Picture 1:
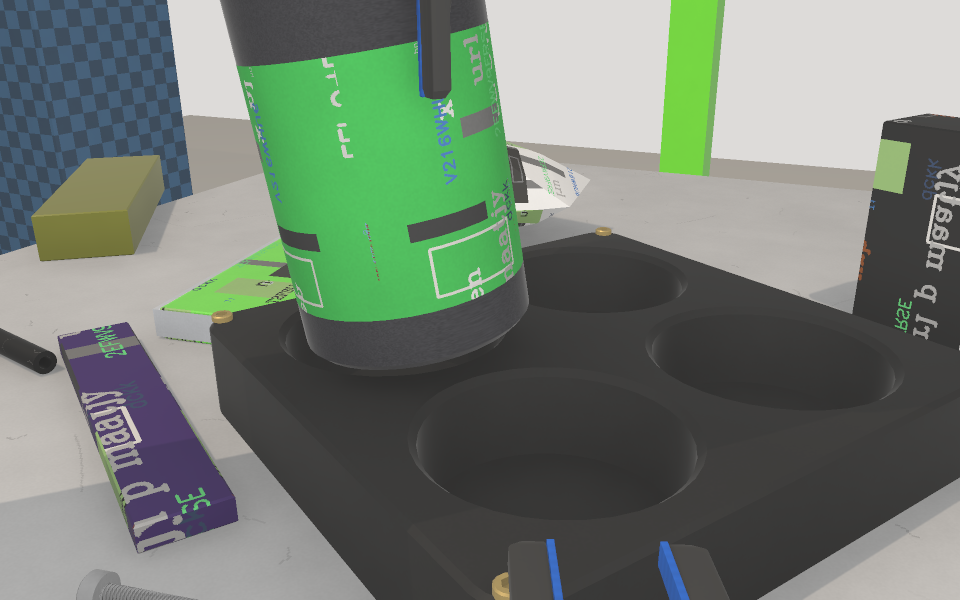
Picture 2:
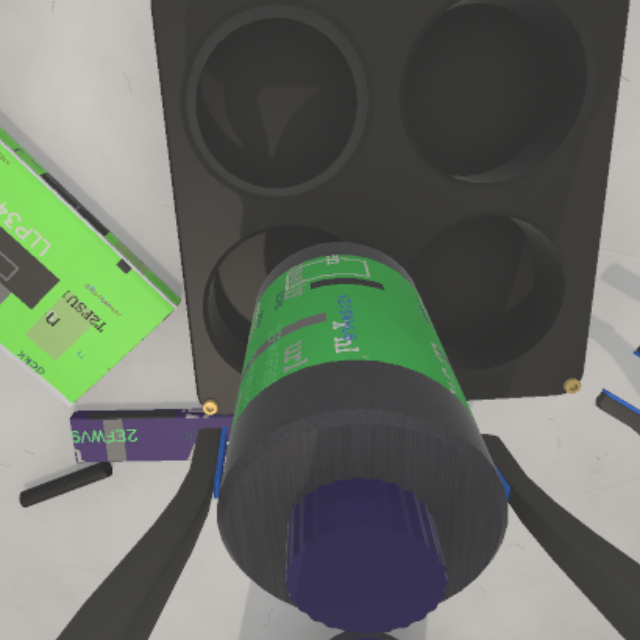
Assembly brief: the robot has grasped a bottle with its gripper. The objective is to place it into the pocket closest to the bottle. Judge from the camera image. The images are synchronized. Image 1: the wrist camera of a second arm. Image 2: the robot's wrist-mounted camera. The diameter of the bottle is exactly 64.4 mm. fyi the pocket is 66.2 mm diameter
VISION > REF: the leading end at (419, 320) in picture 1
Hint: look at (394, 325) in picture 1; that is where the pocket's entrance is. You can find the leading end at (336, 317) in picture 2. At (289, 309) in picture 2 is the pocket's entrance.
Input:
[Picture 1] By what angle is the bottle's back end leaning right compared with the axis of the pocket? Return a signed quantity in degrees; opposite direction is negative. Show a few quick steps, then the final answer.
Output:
Leading end at (419, 320)
50 mm back along its center line: (385, 150)
If it were straight, that would be at (413, 148)
The difference has a component of 27.9 px left
At about 3.76 px/mm, that's 27.9 / 3.76 = 7.4 mm
Its back end leans asin(7.4 / 50) = 9° that way, so its leading end points right
Final answer: -9

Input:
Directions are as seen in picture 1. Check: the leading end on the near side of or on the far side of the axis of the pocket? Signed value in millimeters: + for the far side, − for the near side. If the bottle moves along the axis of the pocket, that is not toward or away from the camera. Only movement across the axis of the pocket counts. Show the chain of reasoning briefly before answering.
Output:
Picture 1: leading end at (419, 320), pocket at (394, 325)
Picture 2: leading end at (336, 317), pocket at (289, 309)
Let g be the gap along the axis, d the offset away from picture 1's camera, and s the offset to the right in picture 1
s ≈ 7.6 mm
In picture 1 it looks 1.1 mm out along the axis: 0.92 g + 0.39 d - 0.01 s = 1.1
In picture 2 it looks 18.1 mm across the axis (right is positive): -0.85 d + 0.52 s = 18.1
Solving: g = 8.3 mm, d = -16.6 mm
Final answer: -16.6
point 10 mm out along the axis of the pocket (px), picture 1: (392, 295)
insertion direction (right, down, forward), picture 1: [0.01, 0.93, 0.36]
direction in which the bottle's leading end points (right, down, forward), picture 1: [0.16, 0.92, 0.37]
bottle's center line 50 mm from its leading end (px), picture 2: (345, 396)
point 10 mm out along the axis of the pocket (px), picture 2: (290, 318)
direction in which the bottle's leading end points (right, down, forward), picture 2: [0.06, -0.42, 0.91]
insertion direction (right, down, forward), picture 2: [0.00, -0.30, 0.96]
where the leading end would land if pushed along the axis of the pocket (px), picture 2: (334, 310)
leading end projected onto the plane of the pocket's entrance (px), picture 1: (420, 346)

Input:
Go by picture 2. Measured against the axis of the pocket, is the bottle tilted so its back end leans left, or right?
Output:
left
